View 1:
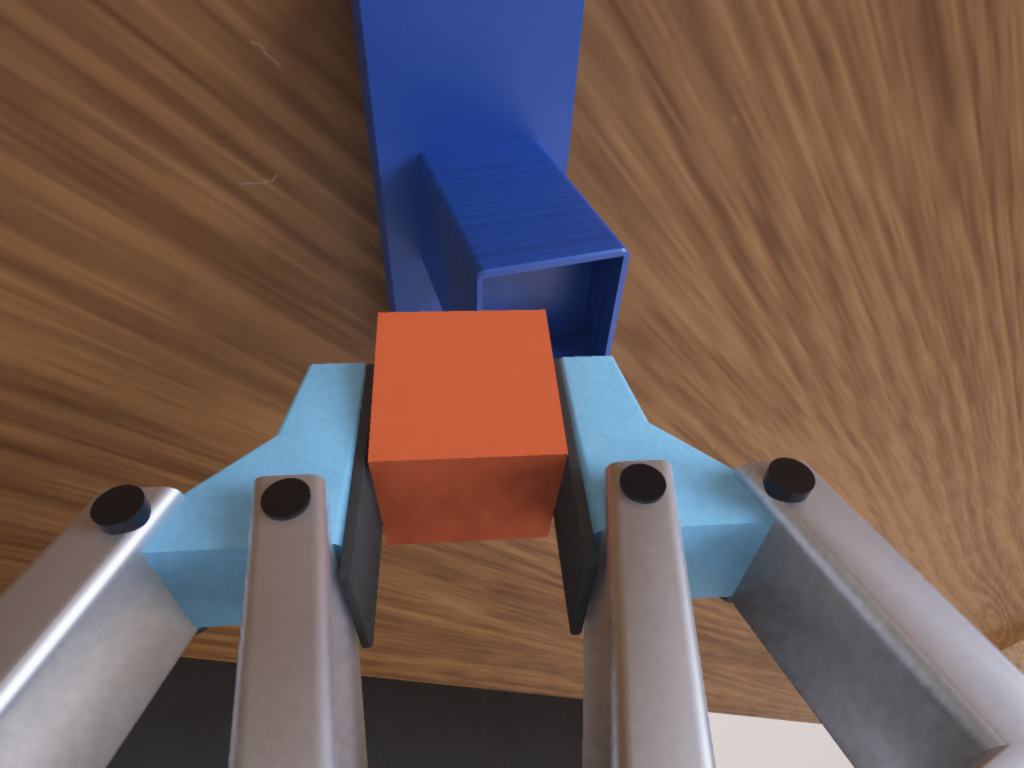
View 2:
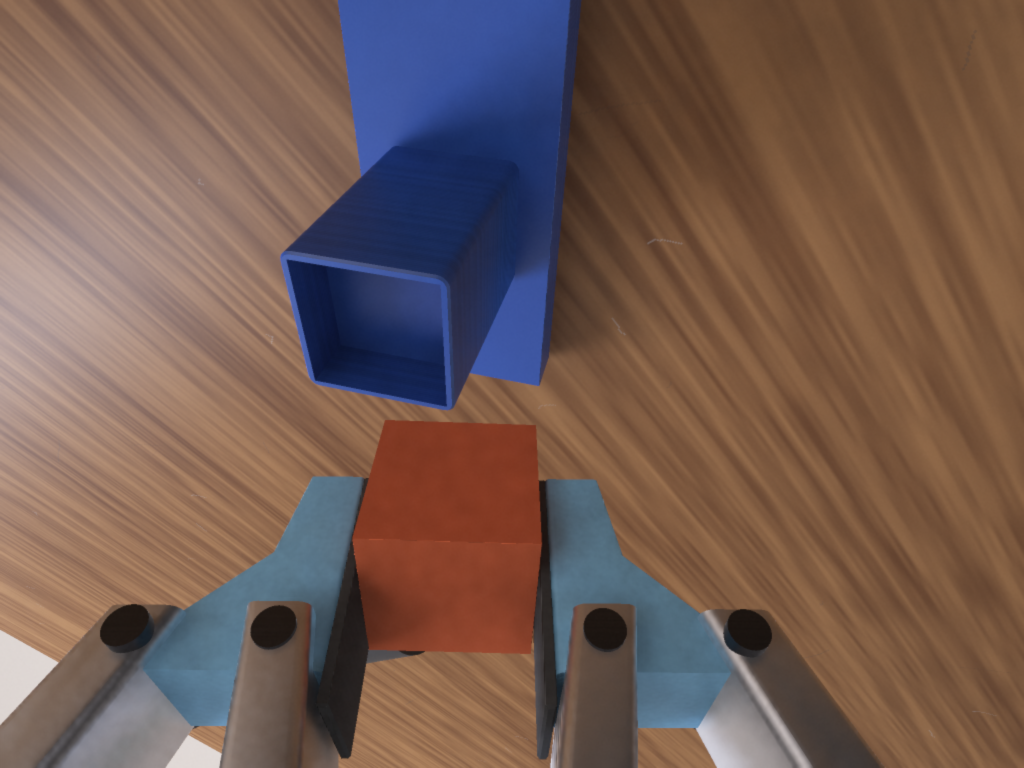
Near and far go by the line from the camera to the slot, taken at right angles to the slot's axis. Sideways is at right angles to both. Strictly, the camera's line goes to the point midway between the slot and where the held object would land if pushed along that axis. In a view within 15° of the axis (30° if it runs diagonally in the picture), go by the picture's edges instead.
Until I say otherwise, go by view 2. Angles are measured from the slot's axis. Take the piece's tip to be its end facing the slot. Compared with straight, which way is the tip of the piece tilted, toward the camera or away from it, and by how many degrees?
Away from the camera, 12°
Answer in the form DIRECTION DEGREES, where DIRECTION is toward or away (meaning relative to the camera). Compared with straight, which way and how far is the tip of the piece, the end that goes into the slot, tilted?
away 12
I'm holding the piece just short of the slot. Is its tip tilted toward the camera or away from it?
Away from the camera.
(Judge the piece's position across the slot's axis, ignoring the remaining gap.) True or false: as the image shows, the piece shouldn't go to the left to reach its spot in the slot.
False
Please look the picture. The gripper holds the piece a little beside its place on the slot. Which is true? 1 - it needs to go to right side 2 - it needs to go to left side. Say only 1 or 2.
2
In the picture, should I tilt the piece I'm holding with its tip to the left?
No
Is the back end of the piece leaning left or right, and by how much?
Right, 9°
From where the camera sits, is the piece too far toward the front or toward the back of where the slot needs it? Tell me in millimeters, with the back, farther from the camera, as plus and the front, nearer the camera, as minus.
+1.4 mm
